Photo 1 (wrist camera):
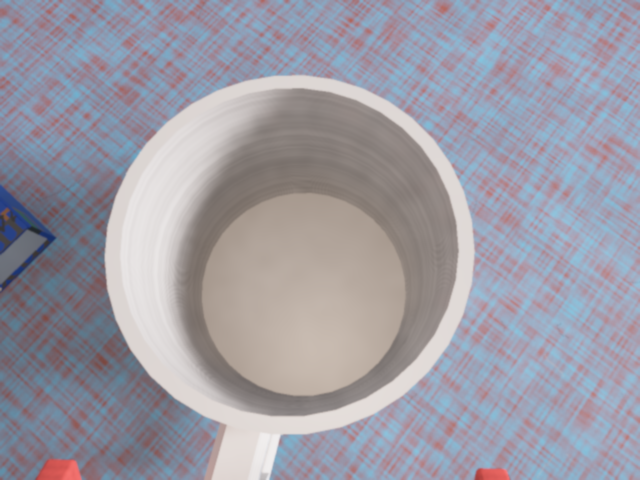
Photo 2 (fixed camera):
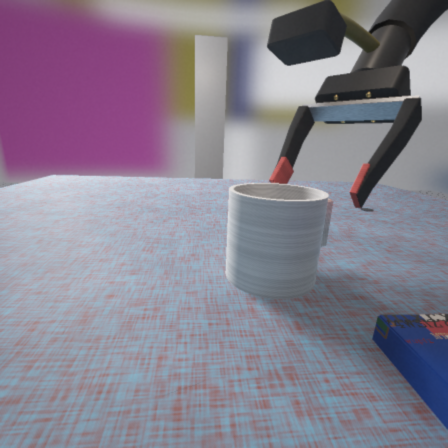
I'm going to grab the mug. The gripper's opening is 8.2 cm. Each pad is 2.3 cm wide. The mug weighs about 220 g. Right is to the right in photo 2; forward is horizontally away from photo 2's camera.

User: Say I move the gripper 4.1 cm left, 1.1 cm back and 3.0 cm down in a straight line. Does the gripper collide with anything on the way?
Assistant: Yes.
